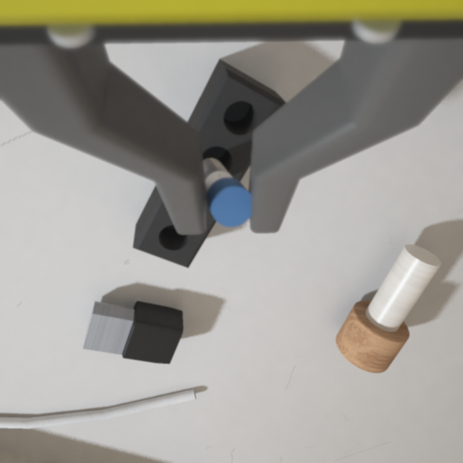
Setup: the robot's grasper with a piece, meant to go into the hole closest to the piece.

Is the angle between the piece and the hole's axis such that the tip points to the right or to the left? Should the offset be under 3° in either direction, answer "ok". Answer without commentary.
left
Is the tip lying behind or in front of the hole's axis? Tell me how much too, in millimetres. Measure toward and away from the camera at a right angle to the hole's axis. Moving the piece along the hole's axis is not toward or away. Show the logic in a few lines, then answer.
Tip at (209, 171), hole at (216, 162)
Gap along the axis ≈ 0.8 mm
Pushed straight in, it lands at (209, 170)
Its miss has a component of 6.5 px away from the viewer
Scale that way ≈ 2.82 px/mm
Offset = 6.5 / 2.82 = 2.3 mm
Answer: behind, 2.3 mm
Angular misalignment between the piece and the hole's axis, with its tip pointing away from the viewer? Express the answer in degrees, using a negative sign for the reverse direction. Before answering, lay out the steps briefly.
Tip at (209, 171)
30 mm back along its center line: (228, 200)
If it were straight, that would be at (219, 214)
The difference has a component of 11.0 px toward the viewer
At about 3.29 px/mm, that's 11.0 / 3.29 = 3.3 mm
Its tail end leans asin(3.3 / 30) = 6° that way, so its tip points away from the viewer
Answer: 6
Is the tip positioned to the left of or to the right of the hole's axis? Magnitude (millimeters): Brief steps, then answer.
Tip at (209, 171), hole at (216, 162)
Gap along the axis ≈ 0.8 mm
Pushed straight in, it lands at (209, 170)
Its miss has a component of 8.3 px to the left
Scale that way ≈ 3.02 px/mm
Offset = 8.3 / 3.02 = 2.7 mm
Answer: left, 2.7 mm
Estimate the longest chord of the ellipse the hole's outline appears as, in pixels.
33 px
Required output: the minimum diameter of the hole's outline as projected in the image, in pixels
30 px
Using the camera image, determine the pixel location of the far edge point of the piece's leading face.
(212, 182)
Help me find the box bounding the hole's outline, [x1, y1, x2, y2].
[199, 146, 232, 177]
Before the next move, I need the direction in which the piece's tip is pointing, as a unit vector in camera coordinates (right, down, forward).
[-0.21, -0.39, 0.90]
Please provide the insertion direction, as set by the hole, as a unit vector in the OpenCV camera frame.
[-0.13, -0.51, 0.85]
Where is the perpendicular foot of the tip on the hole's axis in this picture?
(216, 162)
